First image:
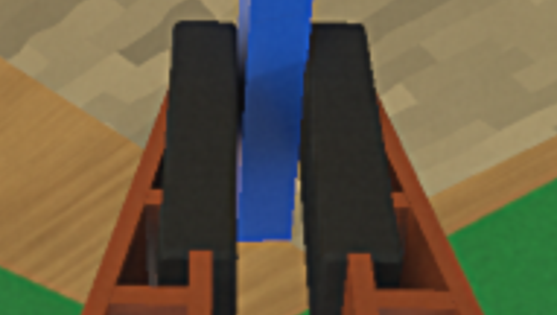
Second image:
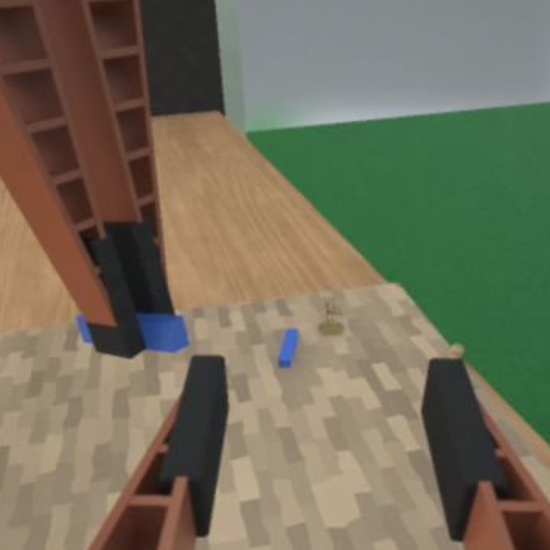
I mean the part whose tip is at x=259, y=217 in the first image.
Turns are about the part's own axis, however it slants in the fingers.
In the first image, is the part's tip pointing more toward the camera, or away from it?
Away
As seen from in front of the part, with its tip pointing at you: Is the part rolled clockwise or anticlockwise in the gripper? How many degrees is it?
6° clockwise
